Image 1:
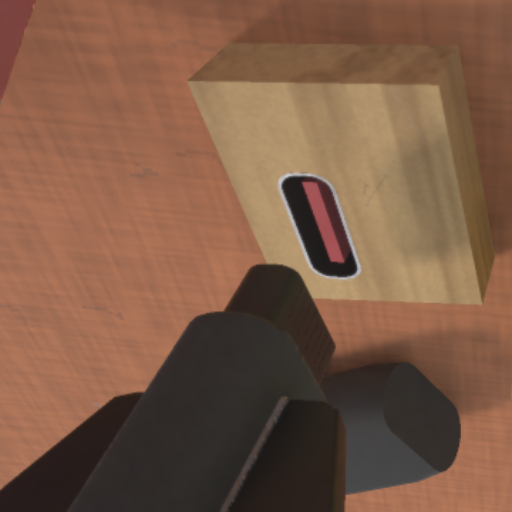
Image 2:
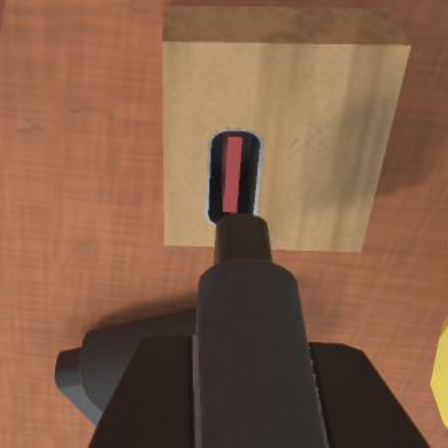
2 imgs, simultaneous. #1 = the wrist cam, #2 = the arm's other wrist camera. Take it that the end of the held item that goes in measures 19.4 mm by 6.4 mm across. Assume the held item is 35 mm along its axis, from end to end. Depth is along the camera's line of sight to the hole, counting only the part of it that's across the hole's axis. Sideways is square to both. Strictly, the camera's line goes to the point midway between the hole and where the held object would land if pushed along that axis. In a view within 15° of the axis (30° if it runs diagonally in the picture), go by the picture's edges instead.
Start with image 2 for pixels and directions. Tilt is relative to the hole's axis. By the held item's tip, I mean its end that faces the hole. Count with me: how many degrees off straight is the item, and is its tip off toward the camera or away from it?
3.5 degrees, toward the camera.
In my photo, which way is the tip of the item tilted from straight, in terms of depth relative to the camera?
Toward the camera
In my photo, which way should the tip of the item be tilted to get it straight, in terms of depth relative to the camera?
Away from the camera
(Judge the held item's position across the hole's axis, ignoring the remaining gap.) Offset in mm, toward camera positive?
-3.8 mm
